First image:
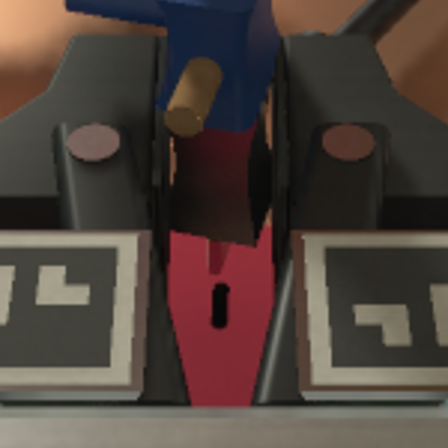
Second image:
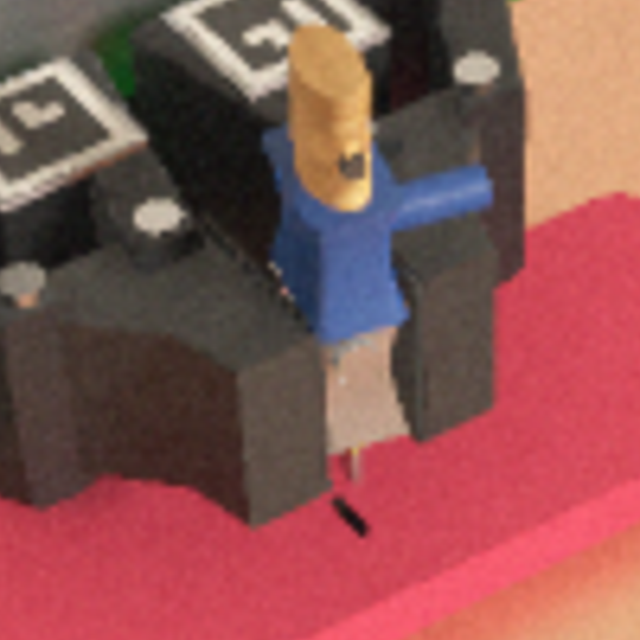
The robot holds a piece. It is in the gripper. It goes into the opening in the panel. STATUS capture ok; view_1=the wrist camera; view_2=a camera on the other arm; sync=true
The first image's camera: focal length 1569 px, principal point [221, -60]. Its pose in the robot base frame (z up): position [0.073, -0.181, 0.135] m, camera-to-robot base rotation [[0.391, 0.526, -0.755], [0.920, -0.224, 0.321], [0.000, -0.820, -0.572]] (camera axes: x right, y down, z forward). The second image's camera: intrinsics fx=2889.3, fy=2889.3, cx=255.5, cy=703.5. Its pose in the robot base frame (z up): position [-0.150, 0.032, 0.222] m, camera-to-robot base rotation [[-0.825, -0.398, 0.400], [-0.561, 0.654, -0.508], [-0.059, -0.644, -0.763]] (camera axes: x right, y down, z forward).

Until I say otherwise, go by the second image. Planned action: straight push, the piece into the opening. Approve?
Not yet. Twist the piece 13° counterclockwise, as seen from its top. Then push it straight in.
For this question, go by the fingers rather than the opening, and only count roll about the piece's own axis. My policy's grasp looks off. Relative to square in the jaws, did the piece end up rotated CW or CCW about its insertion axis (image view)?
CW
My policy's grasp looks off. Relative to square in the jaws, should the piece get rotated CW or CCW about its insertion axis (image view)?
CCW
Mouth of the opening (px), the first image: [220, 305]
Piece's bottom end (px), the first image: [220, 255]
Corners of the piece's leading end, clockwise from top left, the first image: [222, 233], [234, 235], [219, 277], [207, 275]
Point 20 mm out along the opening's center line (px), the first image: [220, 166]
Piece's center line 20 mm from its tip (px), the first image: [220, 108]
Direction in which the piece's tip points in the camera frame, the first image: [0.00, 0.82, 0.57]
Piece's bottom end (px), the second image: [347, 465]
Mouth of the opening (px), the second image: [349, 515]
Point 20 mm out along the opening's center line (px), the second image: [342, 372]
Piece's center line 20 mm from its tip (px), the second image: [339, 316]
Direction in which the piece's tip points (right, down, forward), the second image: [0.06, 0.64, 0.76]
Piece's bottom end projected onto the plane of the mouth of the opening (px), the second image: [349, 516]
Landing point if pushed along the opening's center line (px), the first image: [220, 304]
